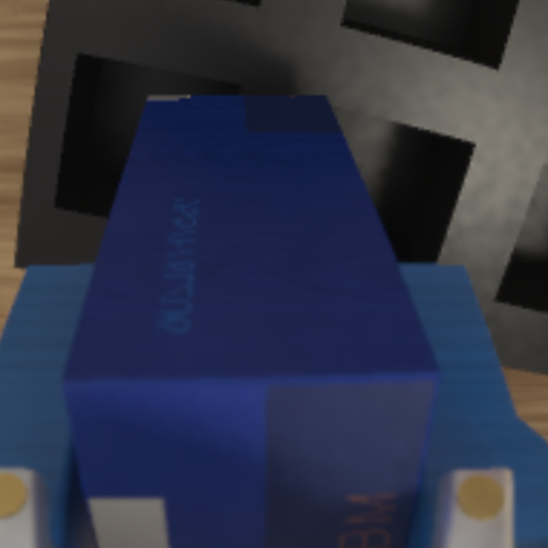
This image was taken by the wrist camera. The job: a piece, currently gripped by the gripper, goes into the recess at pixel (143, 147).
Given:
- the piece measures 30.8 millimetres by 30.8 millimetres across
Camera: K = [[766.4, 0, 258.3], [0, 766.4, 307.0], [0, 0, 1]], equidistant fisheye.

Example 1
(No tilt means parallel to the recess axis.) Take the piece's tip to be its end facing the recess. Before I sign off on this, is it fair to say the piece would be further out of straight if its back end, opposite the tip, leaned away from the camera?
Yes

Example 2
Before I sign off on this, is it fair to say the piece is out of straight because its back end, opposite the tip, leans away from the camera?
Yes

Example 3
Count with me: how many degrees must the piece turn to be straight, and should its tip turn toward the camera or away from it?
4.5 degrees, away from the camera.

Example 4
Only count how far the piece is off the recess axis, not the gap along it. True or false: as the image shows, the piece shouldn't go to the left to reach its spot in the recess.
False

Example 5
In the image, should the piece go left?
Yes

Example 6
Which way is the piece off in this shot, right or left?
It's off to the right.

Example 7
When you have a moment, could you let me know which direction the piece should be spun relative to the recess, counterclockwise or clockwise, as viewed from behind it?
Clockwise

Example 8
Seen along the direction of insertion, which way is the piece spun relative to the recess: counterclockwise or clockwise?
It's spun counterclockwise.

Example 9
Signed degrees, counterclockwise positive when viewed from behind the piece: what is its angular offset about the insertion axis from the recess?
+12.9

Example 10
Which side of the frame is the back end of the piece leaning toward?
Right
